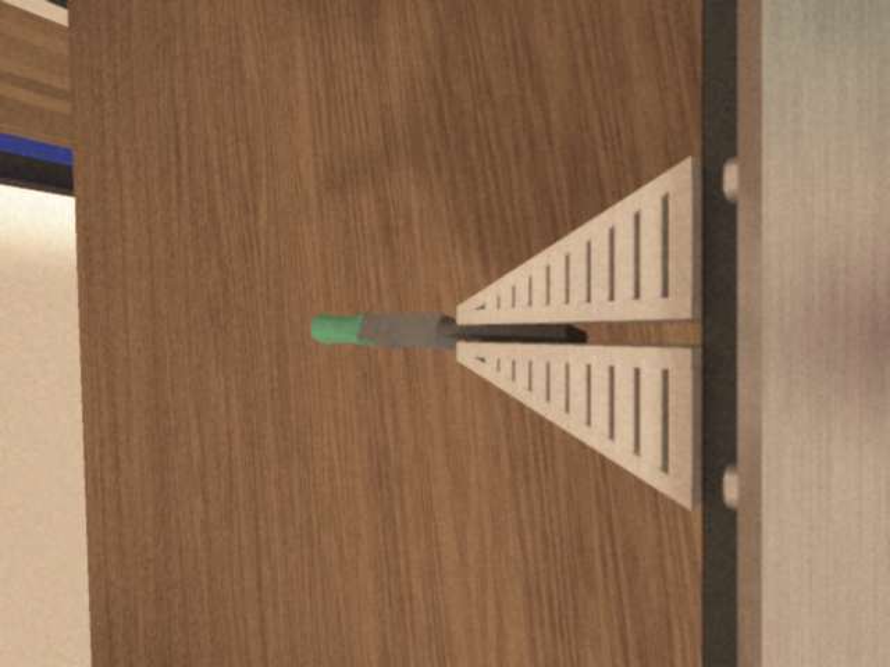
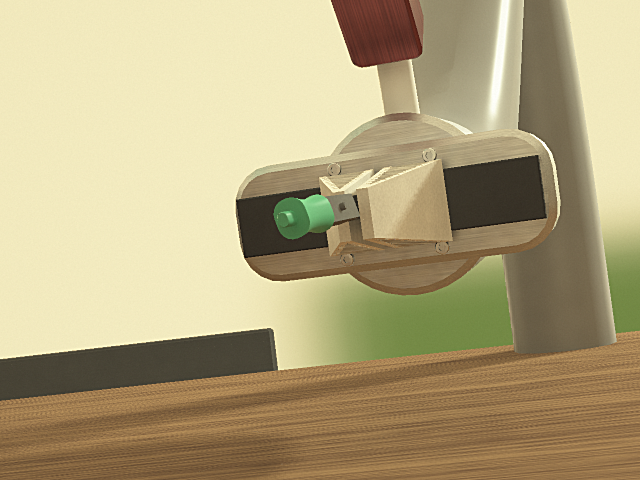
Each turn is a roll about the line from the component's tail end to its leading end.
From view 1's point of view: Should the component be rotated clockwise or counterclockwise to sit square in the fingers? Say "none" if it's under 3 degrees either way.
counterclockwise
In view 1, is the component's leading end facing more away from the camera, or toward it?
away
